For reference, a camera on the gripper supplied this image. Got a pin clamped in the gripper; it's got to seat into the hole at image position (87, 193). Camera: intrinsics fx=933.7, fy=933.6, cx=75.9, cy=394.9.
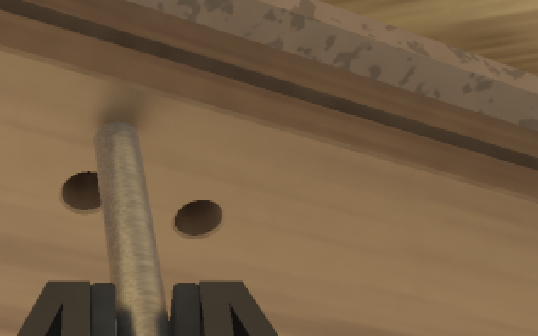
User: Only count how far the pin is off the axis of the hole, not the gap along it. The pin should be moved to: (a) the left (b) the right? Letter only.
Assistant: a
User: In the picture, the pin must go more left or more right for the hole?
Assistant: More left
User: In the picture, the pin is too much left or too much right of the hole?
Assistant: Too much right
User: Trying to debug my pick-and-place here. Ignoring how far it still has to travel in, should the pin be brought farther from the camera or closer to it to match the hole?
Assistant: Farther
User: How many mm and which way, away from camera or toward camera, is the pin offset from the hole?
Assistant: 9 mm toward the camera.
